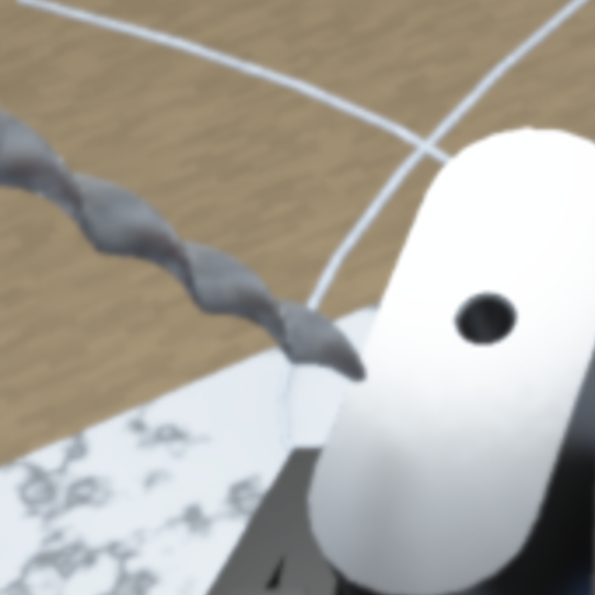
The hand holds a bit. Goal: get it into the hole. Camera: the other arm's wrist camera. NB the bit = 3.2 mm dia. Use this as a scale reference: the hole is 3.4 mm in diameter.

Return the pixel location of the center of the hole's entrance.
(485, 317)
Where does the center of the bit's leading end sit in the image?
(348, 365)
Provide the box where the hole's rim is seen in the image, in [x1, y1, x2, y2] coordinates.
[457, 294, 513, 341]
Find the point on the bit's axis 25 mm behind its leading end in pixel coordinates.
(50, 182)
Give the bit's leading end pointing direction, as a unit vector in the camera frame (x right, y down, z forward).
[0.38, 0.34, 0.86]
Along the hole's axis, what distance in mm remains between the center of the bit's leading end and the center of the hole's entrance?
6.0 mm
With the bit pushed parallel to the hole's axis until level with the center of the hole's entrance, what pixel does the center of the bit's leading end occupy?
(368, 416)
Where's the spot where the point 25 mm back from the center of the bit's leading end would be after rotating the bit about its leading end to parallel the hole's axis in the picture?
(238, 82)
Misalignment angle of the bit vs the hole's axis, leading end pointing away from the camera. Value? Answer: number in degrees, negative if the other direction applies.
3
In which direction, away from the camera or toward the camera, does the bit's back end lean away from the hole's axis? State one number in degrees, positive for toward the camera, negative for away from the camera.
3
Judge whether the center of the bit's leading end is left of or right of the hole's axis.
left
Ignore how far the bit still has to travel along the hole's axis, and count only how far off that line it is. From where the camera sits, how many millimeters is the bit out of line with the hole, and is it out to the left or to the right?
8.4 mm, to the left
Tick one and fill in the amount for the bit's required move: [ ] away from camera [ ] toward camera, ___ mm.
Away from camera, 4.2 mm
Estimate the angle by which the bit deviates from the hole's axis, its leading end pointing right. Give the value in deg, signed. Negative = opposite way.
22
